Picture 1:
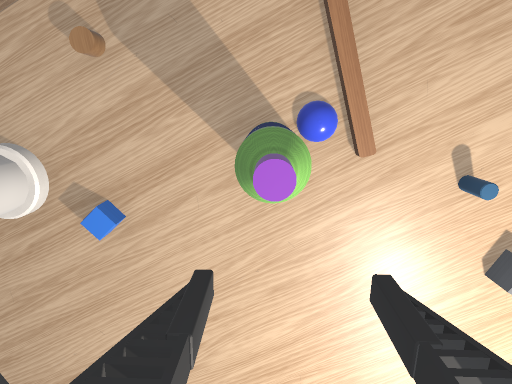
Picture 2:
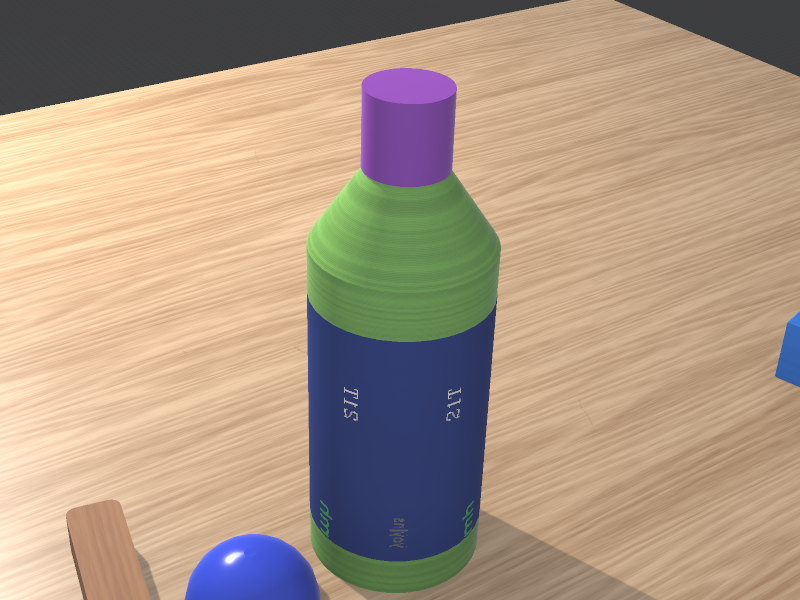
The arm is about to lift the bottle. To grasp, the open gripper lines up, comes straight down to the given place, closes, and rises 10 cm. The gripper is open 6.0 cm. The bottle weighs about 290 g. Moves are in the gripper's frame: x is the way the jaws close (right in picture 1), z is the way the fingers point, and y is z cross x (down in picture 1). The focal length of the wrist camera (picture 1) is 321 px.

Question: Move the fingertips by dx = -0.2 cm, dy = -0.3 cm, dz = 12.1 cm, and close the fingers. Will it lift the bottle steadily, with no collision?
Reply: No.

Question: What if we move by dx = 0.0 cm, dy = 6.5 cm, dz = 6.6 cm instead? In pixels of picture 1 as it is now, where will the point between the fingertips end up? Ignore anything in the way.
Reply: [279, 322]

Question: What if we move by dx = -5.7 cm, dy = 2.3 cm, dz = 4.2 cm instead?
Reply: [177, 279]

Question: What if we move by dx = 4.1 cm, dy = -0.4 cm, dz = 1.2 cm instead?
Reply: [389, 265]
